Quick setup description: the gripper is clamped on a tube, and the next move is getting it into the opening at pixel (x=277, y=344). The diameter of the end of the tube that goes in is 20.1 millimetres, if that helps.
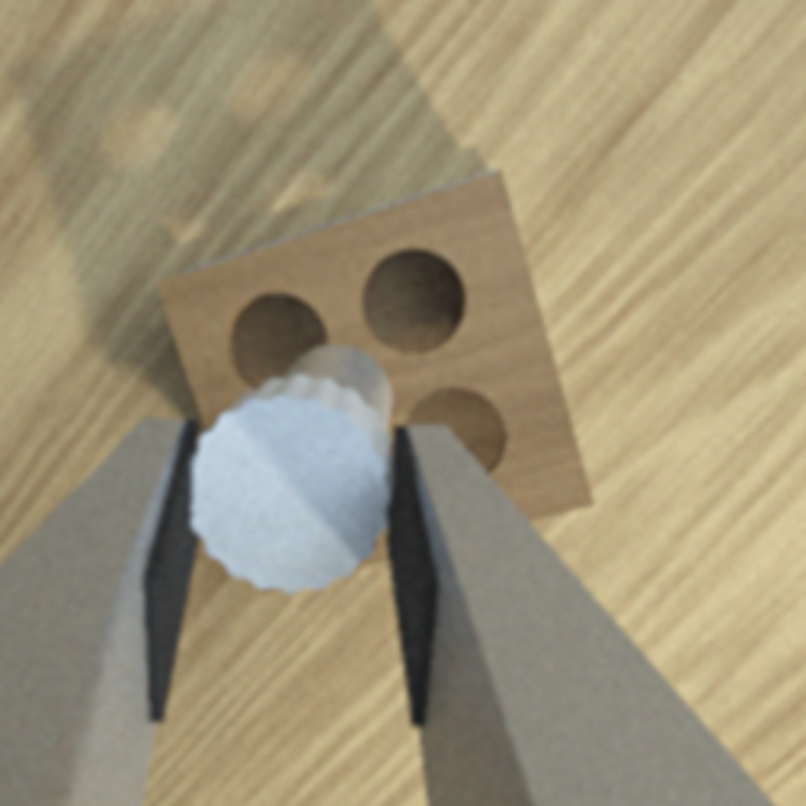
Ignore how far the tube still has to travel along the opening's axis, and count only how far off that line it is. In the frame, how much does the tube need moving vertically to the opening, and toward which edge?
4.8 mm, toward the top edge
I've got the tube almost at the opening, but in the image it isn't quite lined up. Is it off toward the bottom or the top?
bottom
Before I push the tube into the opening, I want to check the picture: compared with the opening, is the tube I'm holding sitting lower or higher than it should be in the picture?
lower
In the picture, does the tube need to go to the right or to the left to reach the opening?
It needs to go to the left.
